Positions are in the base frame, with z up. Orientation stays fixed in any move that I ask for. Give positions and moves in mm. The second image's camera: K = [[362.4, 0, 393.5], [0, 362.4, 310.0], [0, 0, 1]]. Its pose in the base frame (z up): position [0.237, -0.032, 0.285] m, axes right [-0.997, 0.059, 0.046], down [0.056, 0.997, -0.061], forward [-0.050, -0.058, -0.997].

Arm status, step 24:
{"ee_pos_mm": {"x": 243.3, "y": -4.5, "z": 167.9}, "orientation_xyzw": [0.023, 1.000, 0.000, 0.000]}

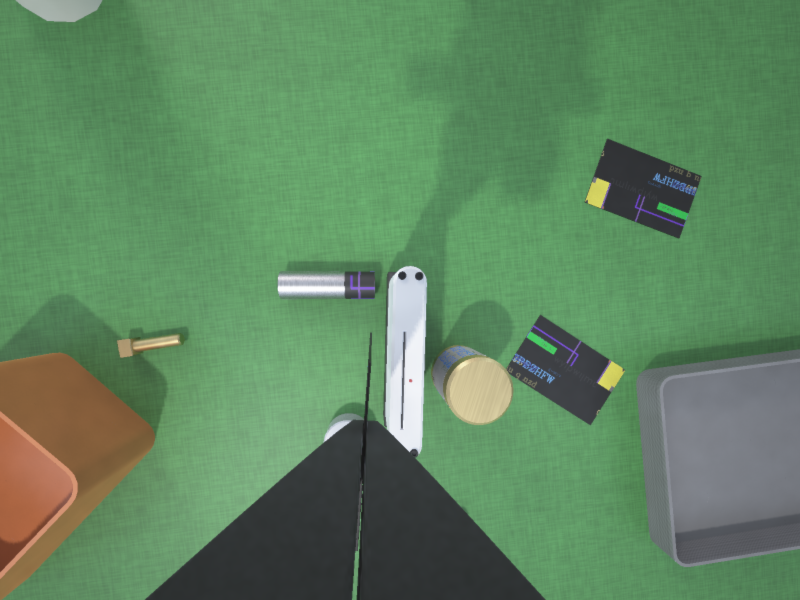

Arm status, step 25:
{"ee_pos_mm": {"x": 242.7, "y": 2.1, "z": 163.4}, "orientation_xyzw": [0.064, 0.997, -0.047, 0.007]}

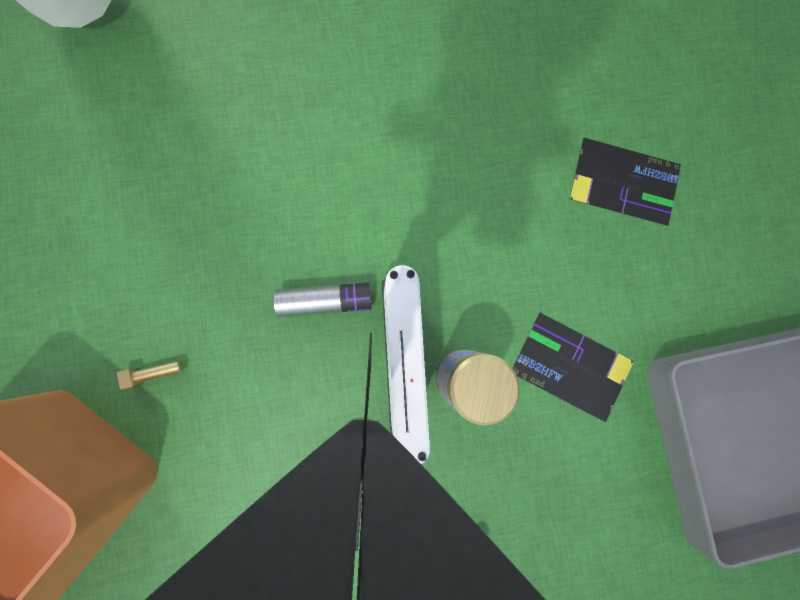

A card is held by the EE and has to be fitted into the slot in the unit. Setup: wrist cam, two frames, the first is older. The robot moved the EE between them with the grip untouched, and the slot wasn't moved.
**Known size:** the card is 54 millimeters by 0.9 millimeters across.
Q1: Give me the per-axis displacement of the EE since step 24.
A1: {"x": -0.6, "y": 6.6, "z": -4.5}
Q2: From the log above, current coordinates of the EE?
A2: {"x": 242.7, "y": 2.1, "z": 163.4}
